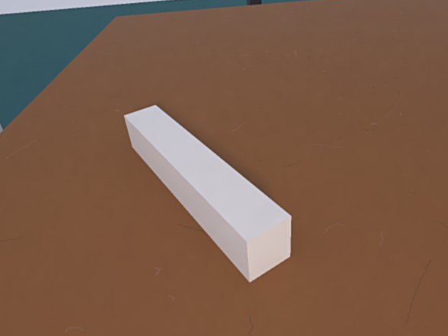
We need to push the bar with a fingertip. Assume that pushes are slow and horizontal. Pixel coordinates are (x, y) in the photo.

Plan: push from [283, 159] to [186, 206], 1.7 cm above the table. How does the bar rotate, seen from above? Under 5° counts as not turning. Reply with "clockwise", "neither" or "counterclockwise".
clockwise

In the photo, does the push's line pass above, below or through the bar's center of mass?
Below it

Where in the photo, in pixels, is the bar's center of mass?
[191, 172]

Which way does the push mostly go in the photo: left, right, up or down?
left
